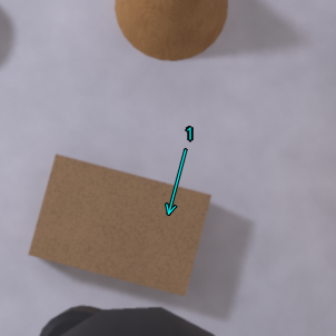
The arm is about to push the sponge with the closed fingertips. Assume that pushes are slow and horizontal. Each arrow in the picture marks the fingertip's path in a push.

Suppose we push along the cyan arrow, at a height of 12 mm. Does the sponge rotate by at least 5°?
Yes.

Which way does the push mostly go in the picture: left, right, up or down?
down

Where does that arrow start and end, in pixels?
From [185, 149] to [168, 213]
